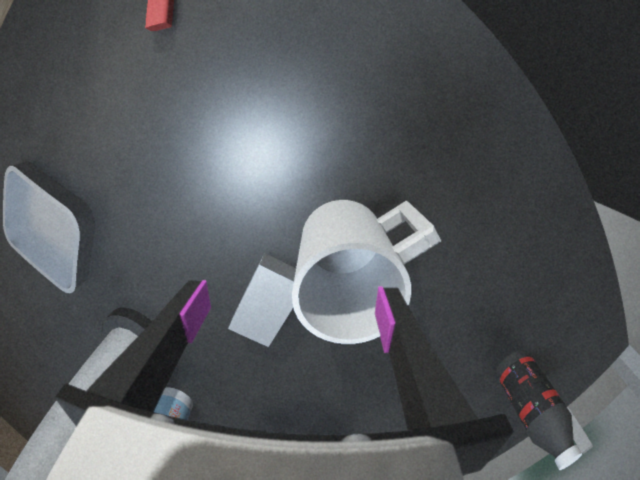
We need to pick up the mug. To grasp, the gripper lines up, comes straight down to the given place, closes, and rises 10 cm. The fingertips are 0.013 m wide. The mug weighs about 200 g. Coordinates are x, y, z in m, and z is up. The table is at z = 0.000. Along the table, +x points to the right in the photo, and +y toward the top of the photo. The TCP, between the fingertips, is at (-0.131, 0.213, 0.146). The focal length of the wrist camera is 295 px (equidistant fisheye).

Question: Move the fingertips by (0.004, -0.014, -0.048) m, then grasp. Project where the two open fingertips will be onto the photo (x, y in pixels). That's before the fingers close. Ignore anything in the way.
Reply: (249, 271) and (367, 274)

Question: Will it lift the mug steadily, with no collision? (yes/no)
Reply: no

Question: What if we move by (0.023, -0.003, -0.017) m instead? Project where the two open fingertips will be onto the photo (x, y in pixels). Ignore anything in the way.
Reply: (273, 281) and (419, 283)

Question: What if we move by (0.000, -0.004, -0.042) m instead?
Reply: (237, 259) and (362, 262)

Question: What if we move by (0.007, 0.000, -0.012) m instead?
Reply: (233, 279) and (387, 283)

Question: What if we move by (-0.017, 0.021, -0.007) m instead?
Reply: (169, 237) and (331, 241)

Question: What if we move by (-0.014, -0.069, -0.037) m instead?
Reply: (228, 355) and (332, 361)

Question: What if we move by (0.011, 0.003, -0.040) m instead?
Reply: (256, 246) and (385, 249)

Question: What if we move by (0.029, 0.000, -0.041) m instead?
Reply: (292, 251) and (417, 254)

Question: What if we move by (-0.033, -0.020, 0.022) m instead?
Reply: (130, 359) and (285, 381)
